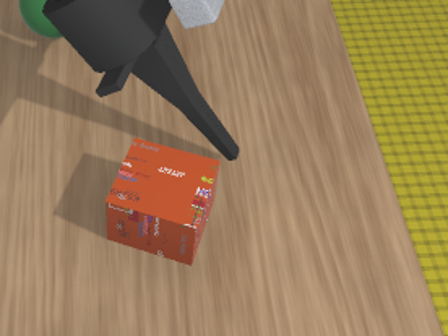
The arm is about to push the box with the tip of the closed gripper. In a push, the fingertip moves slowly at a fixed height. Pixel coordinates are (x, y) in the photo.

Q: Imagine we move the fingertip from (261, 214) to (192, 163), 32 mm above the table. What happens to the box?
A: It slides, and turns counterclockwise by about 40° (seen from above).
